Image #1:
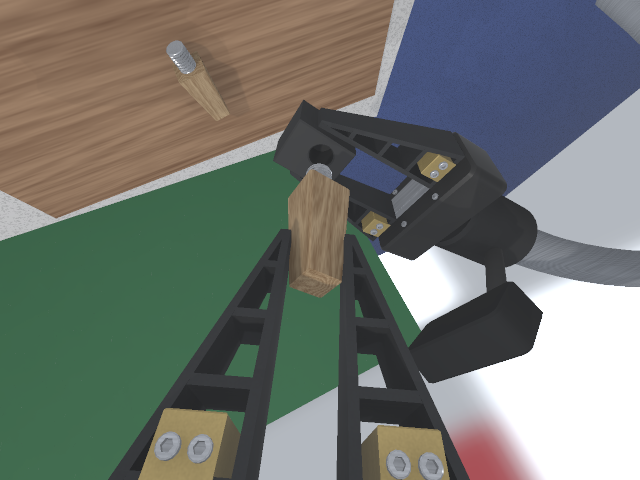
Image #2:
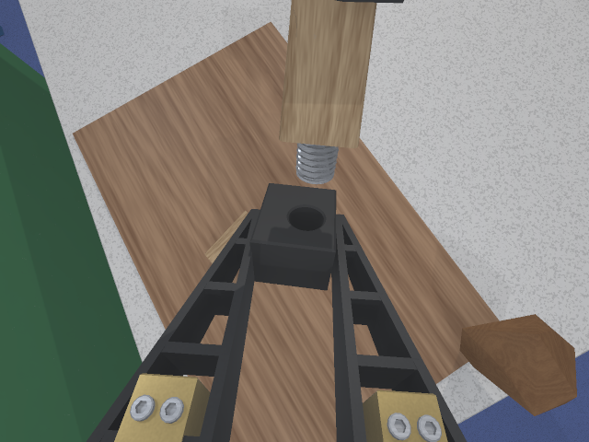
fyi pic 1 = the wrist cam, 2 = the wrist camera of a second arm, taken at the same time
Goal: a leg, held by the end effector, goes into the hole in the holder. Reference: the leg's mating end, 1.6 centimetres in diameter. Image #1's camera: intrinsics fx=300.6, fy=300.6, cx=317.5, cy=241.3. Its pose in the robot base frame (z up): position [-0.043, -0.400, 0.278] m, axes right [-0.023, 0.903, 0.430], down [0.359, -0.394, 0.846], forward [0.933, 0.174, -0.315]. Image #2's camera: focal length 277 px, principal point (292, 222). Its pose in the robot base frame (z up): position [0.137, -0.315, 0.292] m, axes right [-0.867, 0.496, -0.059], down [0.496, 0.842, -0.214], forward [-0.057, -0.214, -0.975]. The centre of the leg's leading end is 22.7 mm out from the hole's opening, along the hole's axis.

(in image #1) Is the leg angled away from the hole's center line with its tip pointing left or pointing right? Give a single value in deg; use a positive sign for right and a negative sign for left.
-1
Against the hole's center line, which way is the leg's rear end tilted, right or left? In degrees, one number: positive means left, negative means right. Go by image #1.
-1
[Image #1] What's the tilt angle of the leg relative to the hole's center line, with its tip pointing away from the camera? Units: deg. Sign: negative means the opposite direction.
-1
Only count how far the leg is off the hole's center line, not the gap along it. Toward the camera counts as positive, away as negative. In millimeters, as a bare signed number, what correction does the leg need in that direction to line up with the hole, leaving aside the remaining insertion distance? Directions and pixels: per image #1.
-2.1
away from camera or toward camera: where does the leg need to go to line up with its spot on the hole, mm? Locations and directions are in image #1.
away from camera, 2.1 mm
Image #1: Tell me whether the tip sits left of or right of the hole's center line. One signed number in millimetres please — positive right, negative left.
-0.4
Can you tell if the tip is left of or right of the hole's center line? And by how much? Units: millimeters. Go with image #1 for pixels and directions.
0.4 mm left
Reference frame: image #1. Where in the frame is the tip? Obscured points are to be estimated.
(319, 173)
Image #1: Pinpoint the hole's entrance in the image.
(321, 156)
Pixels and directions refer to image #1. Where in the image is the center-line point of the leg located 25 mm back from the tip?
(318, 201)
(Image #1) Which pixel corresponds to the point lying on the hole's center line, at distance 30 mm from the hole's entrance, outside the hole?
(319, 184)
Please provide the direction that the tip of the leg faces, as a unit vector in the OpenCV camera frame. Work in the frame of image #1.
[0.02, -0.75, 0.66]
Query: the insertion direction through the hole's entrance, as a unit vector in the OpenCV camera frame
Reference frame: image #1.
[0.05, -0.74, 0.67]
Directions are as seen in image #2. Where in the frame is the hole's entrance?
(306, 217)
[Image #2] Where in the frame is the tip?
(314, 173)
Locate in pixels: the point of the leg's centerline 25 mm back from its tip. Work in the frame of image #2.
(321, 112)
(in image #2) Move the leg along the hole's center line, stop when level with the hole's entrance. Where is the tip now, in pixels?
(310, 215)
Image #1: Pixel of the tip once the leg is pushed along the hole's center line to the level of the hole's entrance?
(320, 153)
